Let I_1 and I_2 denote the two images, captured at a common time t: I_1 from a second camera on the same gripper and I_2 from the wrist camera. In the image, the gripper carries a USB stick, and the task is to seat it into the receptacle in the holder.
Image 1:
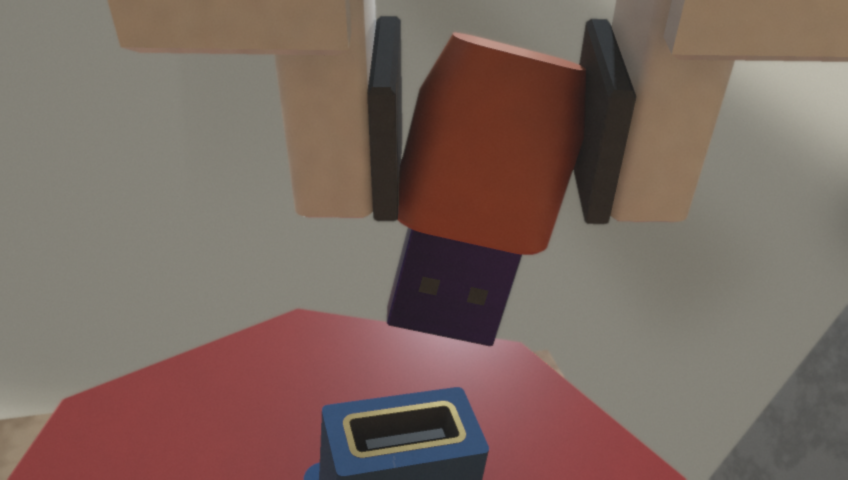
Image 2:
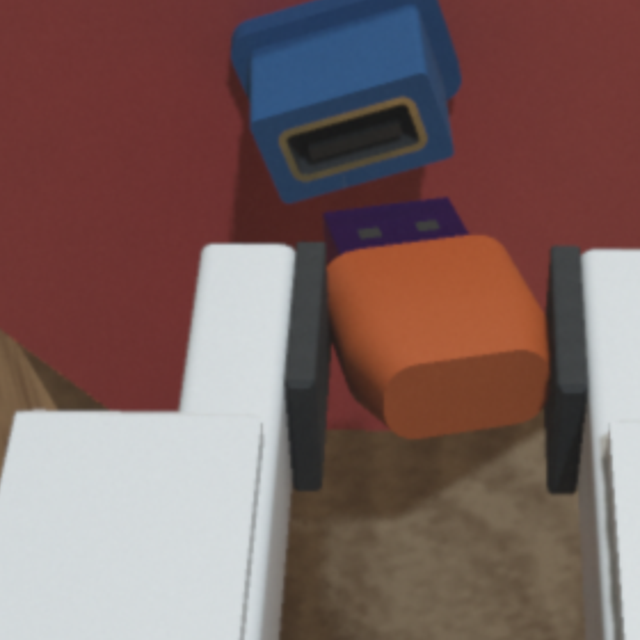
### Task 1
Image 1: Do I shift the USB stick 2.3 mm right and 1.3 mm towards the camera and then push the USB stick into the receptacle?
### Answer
Not yet. That move goes the wrong way. Swing the USB stick's rear end 7.2 degrees left and 13.3 degrees towards the camera, pivoting on its tip. Turn it 16.4 degrees counterclockwise, as seen from its rear end. Move the USB stick 2.3 mm left and 1.3 mm towards the camera. Then guide it straight in.
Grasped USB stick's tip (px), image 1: [438, 327]
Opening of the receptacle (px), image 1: [404, 428]
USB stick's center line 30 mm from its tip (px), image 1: [516, 62]
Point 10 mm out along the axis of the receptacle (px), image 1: [412, 367]
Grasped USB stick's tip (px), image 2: [386, 225]
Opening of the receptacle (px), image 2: [353, 139]
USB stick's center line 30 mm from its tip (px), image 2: [464, 387]
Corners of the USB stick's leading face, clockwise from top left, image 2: [322, 211], [449, 195], [450, 238], [324, 255]
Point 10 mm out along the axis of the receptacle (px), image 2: [358, 200]
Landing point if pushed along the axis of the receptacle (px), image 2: [377, 129]
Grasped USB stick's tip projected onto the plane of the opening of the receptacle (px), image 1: [424, 422]
